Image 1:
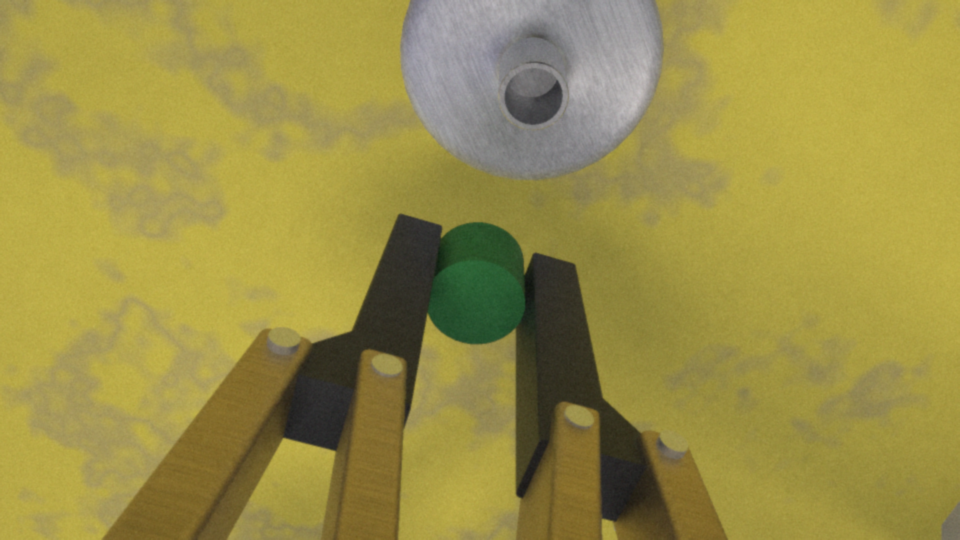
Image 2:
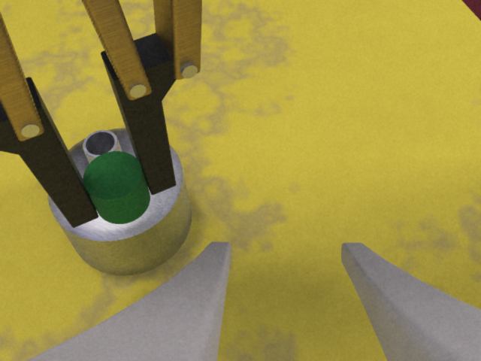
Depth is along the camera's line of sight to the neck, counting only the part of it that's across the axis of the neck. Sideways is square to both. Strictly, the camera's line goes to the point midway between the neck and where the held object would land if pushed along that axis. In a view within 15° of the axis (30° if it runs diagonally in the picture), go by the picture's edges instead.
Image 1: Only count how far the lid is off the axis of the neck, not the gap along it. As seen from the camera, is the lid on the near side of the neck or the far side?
far

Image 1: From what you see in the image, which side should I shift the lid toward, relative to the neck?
The right
